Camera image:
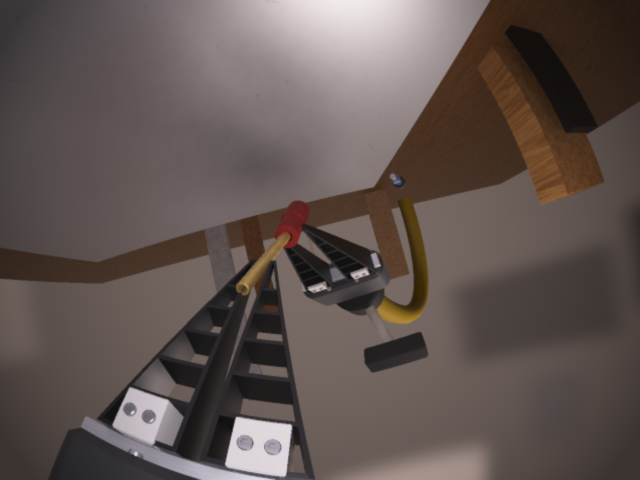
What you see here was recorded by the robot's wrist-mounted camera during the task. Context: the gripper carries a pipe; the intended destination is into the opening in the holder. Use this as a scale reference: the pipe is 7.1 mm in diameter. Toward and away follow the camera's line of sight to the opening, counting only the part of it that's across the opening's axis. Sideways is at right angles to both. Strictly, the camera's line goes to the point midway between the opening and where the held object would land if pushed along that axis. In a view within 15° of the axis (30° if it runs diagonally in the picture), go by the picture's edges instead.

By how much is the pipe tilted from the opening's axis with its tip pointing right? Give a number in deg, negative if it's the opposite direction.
6
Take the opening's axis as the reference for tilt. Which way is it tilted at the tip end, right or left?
right
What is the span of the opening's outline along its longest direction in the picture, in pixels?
11 px
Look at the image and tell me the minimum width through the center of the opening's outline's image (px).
10 px
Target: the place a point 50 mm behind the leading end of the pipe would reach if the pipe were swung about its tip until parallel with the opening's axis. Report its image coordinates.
[268, 272]
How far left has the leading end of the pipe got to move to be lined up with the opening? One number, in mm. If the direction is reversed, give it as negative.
-0.8
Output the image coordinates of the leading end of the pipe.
[285, 236]
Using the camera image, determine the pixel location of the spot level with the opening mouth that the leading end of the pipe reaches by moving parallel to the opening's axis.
[286, 234]
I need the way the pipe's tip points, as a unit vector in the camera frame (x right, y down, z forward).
[0.16, -0.34, 0.93]
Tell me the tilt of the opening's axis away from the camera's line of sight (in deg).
28°
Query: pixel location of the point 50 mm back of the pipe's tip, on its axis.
[261, 265]
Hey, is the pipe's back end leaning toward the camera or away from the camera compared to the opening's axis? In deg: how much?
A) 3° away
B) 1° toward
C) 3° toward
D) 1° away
C
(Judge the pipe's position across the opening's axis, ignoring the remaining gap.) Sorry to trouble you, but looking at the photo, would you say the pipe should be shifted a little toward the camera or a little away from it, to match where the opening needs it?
away
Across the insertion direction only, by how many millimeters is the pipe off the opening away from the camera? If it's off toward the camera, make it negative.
-1.5 mm
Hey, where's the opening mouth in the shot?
[286, 236]
